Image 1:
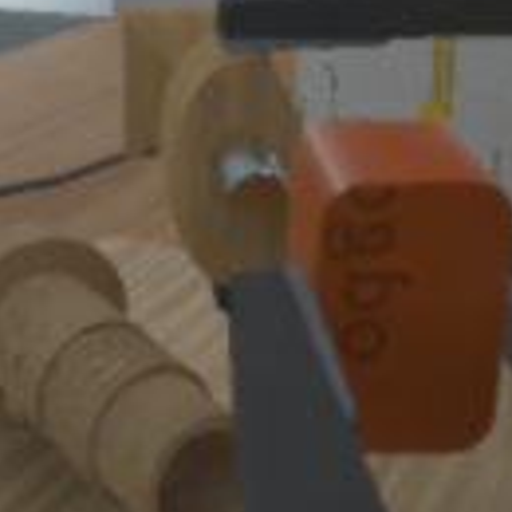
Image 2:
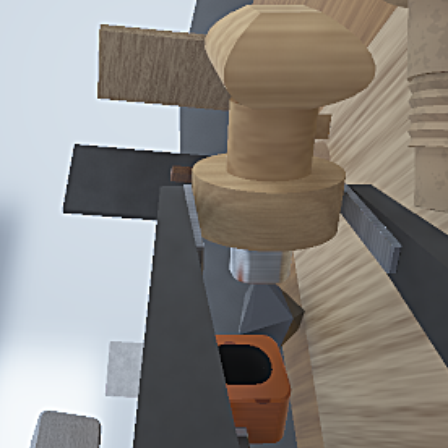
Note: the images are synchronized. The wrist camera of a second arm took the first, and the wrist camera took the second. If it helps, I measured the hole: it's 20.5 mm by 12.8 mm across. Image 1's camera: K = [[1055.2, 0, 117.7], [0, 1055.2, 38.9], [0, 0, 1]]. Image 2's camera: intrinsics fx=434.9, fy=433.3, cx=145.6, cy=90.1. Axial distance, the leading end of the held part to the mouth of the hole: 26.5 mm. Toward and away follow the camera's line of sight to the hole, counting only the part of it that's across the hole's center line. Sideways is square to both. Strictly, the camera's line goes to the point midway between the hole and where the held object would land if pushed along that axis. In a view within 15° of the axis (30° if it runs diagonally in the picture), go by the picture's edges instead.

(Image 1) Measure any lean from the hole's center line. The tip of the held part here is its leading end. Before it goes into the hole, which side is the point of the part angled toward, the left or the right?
It's angled toward the right.
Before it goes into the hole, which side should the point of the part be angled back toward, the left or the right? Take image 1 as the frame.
It should be angled back toward the left.
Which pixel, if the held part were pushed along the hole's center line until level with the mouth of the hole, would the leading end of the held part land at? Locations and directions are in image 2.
(252, 333)
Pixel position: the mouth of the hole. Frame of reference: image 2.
(238, 363)
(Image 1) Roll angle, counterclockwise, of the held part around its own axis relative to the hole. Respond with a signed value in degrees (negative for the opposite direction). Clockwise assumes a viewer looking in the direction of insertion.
0
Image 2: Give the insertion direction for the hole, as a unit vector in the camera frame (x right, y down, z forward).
[0.01, 0.93, 0.37]
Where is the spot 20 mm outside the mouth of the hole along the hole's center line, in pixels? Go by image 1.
(334, 200)
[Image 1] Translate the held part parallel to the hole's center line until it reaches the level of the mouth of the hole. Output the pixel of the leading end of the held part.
(286, 312)
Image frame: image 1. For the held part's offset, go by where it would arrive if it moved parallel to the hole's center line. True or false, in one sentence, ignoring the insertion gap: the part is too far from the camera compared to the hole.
True, it is too far from the camera.
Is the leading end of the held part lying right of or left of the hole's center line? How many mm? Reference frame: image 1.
left, 11.9 mm
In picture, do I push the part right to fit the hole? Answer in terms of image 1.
Yes
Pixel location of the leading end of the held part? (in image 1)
(258, 222)
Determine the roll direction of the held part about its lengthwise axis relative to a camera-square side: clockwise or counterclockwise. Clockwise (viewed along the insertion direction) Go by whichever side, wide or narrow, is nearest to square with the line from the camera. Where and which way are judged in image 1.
counterclockwise
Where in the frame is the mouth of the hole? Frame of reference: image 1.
(365, 266)
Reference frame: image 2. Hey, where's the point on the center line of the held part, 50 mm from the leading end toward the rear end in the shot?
(272, 120)
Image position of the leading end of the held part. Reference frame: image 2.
(259, 271)
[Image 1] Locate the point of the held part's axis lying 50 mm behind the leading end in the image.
(209, 110)
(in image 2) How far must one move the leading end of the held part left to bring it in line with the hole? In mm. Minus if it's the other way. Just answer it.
3.3
